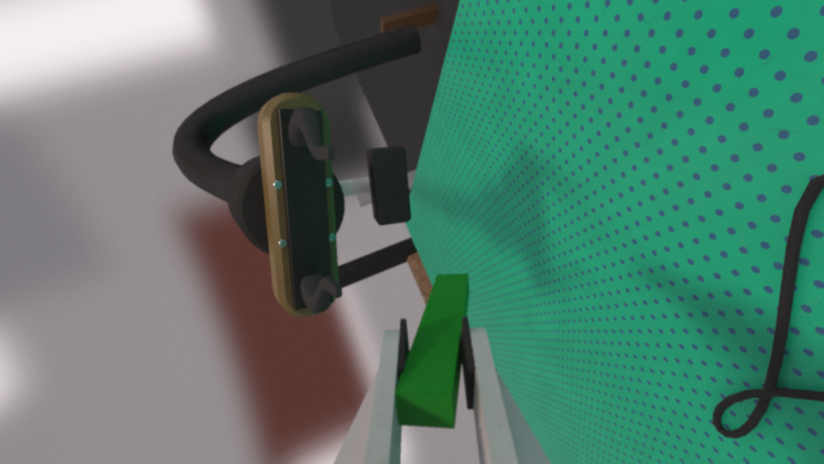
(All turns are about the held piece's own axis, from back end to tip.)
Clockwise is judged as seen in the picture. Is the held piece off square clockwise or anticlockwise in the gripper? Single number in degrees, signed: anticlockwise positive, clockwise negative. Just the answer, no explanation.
3
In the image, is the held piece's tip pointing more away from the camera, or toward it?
Away
